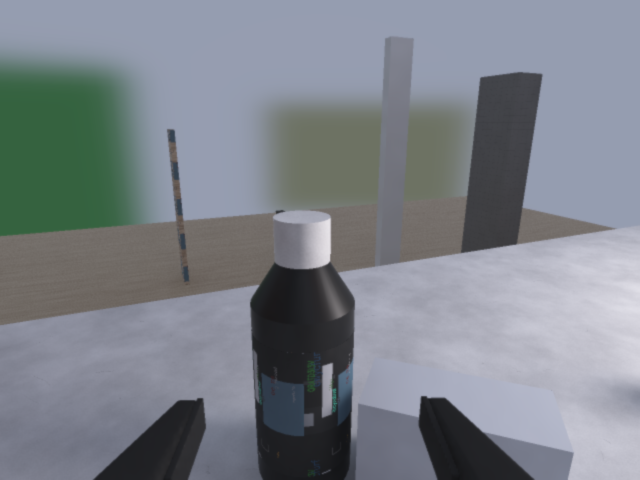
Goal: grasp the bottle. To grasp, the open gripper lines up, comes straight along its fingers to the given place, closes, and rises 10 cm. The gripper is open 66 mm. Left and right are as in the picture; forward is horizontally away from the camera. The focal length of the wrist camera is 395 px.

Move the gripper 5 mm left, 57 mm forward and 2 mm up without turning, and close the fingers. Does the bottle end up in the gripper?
No

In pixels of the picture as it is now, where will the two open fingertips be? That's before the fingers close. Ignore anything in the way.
(228, 318) and (376, 318)

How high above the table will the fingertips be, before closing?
107 mm
